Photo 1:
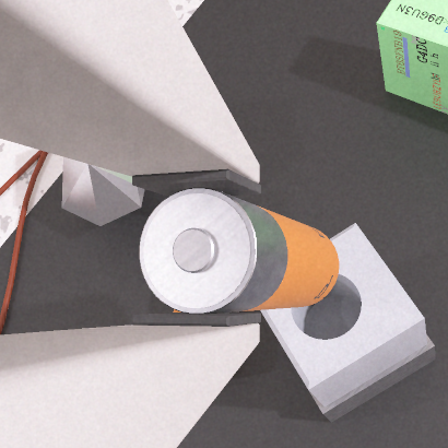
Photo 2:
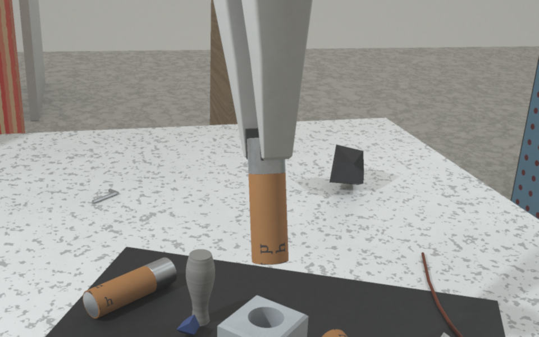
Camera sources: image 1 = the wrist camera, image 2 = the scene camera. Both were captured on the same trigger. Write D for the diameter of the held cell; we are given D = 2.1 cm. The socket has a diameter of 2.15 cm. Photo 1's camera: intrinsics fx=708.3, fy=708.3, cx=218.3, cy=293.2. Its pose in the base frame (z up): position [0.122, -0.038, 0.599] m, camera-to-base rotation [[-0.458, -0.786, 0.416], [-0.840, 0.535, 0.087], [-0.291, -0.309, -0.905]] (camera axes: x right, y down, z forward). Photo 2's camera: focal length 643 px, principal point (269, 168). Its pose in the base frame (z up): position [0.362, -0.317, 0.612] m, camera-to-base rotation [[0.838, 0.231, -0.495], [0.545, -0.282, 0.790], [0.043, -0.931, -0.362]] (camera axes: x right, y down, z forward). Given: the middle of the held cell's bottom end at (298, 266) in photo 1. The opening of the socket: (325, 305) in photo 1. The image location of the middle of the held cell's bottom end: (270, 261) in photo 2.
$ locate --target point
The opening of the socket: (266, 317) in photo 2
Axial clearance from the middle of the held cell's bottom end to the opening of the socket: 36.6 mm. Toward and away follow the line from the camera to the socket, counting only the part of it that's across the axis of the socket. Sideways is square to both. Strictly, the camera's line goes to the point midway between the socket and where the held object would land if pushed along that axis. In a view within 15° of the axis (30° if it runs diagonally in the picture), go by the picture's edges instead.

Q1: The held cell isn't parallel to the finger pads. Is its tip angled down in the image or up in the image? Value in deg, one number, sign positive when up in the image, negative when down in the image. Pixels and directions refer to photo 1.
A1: 0
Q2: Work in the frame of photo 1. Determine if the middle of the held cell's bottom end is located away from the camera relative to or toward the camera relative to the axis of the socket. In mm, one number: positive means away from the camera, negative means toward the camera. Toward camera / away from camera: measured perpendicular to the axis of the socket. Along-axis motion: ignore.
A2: 0.0
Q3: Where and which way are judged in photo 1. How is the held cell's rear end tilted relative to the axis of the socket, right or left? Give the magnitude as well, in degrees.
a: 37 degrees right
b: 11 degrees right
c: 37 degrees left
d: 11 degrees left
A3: d
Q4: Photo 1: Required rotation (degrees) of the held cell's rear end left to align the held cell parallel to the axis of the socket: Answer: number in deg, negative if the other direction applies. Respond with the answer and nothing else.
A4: -11
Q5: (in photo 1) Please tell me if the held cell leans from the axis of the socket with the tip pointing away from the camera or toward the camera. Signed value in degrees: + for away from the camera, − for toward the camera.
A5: 15
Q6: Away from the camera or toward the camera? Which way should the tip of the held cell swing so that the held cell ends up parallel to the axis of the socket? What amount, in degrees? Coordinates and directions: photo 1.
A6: 15 degrees toward
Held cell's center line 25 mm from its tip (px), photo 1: (271, 262)
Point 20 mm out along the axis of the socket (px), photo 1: (314, 284)
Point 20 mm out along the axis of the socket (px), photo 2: (267, 287)
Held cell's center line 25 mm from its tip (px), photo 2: (268, 217)
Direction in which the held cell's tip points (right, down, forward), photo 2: [0.04, 1.00, 0.06]
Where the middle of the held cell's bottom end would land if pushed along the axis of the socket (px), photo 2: (267, 316)
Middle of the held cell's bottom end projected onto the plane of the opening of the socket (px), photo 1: (321, 307)
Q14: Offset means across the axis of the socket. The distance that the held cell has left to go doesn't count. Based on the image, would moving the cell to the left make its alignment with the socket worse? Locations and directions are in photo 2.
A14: No
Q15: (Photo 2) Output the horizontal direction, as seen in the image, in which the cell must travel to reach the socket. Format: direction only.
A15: left
